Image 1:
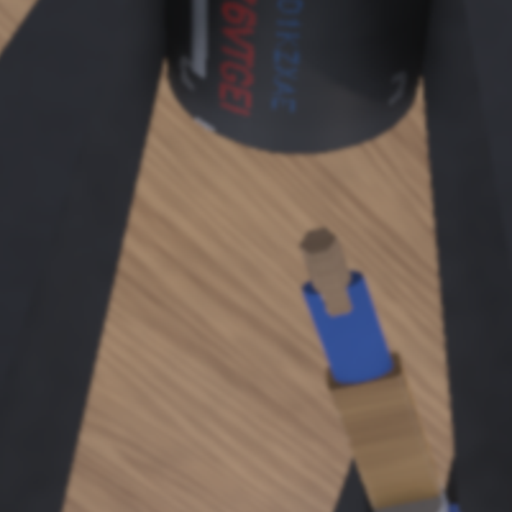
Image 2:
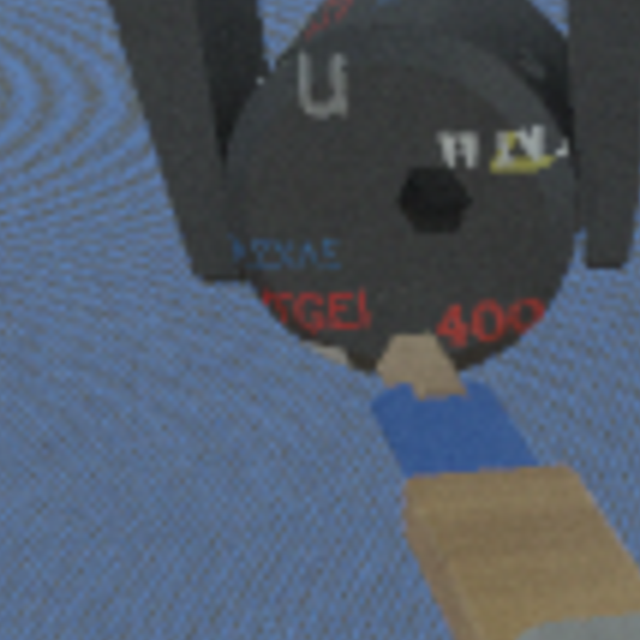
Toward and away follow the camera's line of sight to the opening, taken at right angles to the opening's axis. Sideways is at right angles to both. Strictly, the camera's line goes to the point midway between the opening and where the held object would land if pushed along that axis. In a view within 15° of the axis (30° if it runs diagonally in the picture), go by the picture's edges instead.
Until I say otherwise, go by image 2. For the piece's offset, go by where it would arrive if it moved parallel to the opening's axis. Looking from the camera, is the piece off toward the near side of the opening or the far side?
Far side

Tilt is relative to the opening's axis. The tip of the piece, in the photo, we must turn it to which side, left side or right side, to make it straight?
right

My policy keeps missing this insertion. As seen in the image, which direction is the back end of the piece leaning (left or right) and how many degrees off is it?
Right, 16 degrees

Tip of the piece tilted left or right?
Left

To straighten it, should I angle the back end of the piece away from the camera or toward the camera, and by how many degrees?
Away from the camera, 9 degrees

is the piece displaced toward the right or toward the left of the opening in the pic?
toward the right

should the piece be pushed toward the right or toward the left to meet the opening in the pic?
toward the left

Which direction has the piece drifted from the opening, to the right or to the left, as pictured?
It has drifted to the right.
